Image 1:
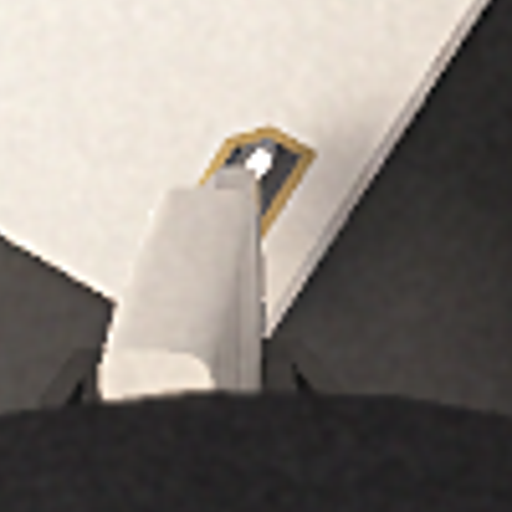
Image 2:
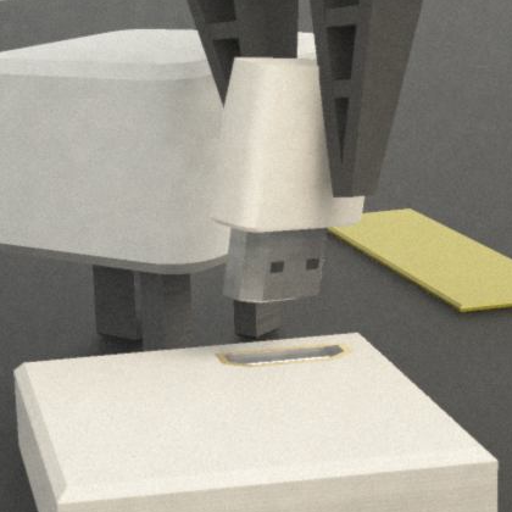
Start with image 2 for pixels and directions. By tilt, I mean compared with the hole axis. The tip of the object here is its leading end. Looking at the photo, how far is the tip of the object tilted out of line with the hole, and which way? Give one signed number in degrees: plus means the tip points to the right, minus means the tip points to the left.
-8.8°

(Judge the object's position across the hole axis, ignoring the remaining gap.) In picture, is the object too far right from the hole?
No

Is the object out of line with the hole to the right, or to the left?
left

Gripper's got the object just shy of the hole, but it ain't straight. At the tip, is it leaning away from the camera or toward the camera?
Toward

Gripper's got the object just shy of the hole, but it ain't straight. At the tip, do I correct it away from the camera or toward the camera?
Away

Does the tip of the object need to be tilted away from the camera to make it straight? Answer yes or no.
yes
